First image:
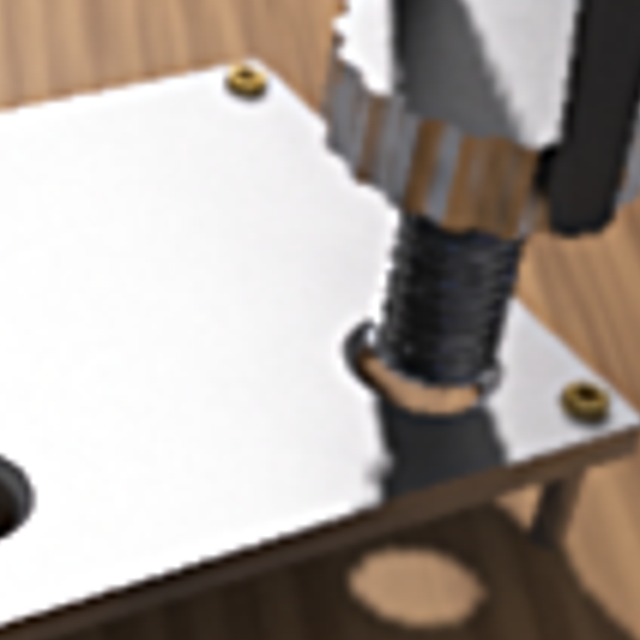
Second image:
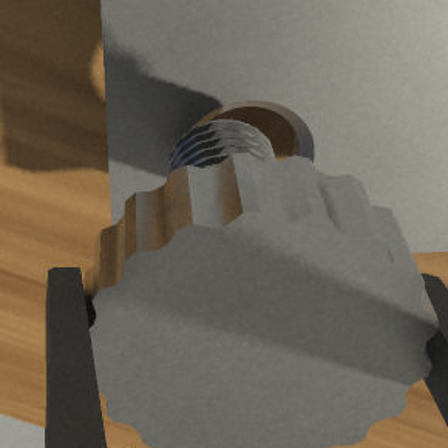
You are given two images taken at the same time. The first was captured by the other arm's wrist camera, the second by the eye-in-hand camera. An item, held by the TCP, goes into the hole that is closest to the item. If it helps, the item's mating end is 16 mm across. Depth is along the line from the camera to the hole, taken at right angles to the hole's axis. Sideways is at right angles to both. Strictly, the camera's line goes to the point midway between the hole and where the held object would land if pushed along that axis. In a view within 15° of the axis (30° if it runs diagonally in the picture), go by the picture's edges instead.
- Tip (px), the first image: [432, 353]
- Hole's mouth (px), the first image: [422, 360]
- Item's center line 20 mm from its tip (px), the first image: [464, 222]
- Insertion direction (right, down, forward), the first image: [-0.10, 0.76, 0.64]
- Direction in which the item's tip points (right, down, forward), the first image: [-0.10, 0.75, 0.65]
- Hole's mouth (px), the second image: [244, 160]
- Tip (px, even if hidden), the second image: [219, 163]
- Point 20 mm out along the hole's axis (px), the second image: [262, 231]
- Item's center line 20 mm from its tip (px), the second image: [231, 237]
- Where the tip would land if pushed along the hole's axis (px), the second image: [216, 147]
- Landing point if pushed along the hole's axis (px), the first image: [425, 385]
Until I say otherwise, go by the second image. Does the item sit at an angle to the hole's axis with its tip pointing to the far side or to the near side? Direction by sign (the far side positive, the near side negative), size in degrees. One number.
+0.7
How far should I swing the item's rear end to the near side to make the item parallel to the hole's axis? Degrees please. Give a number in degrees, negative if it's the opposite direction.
-0.7
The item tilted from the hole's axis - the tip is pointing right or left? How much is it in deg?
0.8° right
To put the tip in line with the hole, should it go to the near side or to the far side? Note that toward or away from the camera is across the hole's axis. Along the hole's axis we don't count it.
Far side
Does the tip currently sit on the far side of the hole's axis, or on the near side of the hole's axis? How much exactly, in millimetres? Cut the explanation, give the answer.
3.5 mm to the near side
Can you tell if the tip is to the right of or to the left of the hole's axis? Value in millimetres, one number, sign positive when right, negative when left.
-3.8
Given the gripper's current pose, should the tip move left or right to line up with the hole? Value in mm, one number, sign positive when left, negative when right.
-3.8
